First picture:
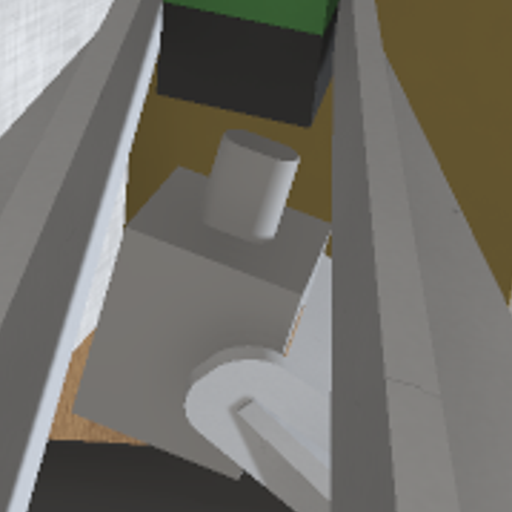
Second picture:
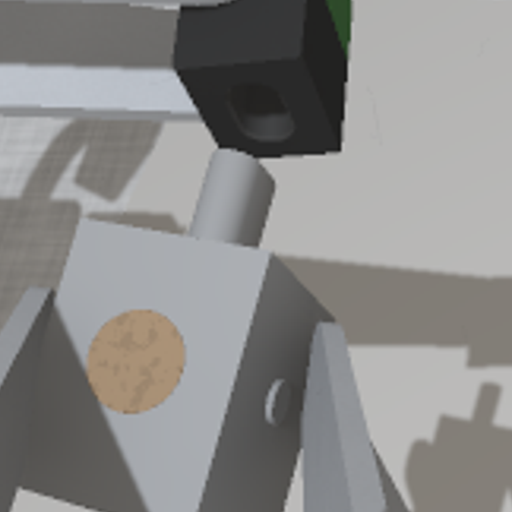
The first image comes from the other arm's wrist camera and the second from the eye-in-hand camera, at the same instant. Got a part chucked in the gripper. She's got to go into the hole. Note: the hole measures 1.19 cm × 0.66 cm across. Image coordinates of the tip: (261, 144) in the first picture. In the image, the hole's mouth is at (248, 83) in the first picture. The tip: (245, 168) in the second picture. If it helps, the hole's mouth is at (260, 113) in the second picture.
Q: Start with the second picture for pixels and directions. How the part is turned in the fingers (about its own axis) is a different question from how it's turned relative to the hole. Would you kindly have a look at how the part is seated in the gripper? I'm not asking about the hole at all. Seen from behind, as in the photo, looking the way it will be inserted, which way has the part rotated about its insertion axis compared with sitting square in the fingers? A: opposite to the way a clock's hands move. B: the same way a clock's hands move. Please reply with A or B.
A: A
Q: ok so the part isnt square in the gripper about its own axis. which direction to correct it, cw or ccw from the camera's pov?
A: cw
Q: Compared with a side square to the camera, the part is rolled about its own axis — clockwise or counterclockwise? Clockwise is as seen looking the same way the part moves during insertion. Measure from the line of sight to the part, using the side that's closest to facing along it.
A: counterclockwise
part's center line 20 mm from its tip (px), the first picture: (223, 264)
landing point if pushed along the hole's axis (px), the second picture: (252, 100)
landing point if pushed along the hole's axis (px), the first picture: (268, 88)
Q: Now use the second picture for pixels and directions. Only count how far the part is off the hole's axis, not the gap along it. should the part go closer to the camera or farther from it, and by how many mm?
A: farther from the camera, 2.6 mm
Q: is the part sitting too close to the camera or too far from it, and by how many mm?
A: too close to the camera, 2.6 mm
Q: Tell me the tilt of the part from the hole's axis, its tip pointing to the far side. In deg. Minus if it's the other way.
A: -12
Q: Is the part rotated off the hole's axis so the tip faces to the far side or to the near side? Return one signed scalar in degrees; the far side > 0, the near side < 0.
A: -12
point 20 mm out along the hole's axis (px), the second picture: (244, 255)
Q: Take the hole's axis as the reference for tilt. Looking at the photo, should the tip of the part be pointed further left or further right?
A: It should be pointed further left.
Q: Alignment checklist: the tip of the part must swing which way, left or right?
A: left
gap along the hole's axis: 9.6 mm
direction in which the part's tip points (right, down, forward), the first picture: [0.31, -0.91, -0.27]
